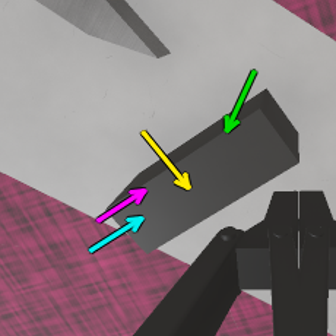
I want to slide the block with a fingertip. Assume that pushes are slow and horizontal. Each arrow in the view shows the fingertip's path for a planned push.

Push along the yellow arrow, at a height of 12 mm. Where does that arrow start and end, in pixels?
From (143, 132) to (188, 187)

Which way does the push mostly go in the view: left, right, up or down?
down

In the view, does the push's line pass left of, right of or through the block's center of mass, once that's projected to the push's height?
Left of it

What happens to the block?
It slides, and turns counterclockwise by about 40° (seen from above).
